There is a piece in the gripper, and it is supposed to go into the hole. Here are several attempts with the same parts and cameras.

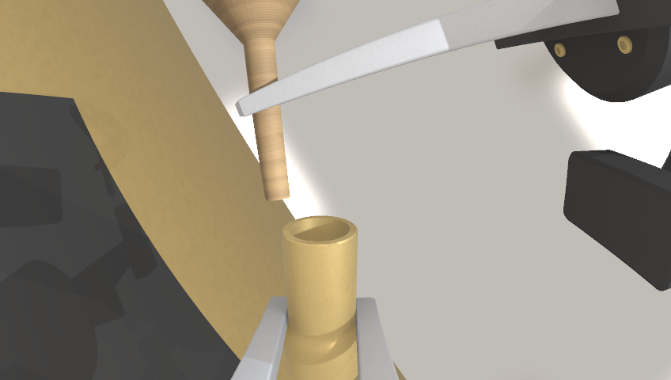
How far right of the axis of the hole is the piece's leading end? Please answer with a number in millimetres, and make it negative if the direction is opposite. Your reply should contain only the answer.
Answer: -11

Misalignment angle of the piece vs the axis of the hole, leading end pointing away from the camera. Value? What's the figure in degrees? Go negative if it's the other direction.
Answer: -8
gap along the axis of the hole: 9 mm

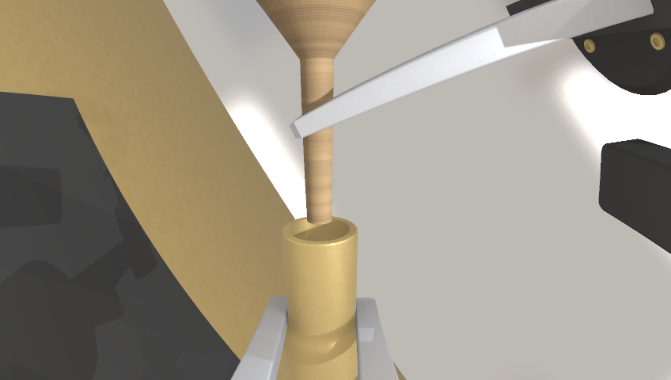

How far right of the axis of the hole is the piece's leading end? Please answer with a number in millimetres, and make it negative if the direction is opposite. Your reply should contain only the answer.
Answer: 0

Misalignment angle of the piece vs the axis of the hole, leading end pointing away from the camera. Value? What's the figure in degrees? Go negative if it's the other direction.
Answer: 0
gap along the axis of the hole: 3 mm

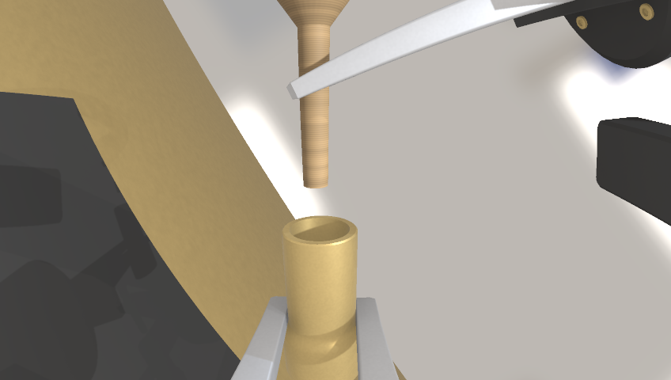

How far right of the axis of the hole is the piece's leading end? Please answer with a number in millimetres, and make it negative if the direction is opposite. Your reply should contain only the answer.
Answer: -1

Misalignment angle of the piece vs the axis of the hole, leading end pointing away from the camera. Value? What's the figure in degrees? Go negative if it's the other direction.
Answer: 0
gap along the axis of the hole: 12 mm

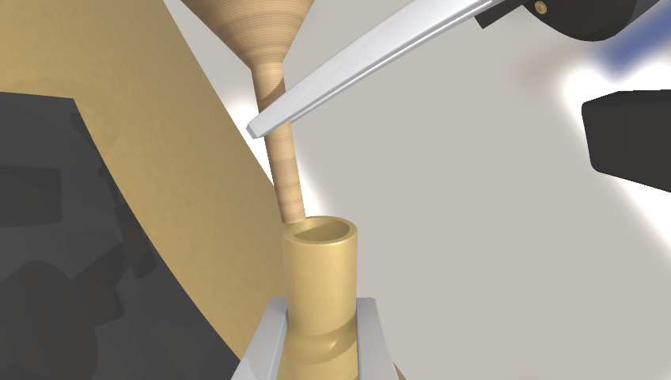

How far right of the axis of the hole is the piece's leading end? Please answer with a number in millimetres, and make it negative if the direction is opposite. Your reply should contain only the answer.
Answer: -7

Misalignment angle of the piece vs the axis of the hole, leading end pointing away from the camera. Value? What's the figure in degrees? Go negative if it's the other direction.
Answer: -7
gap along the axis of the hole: 2 mm
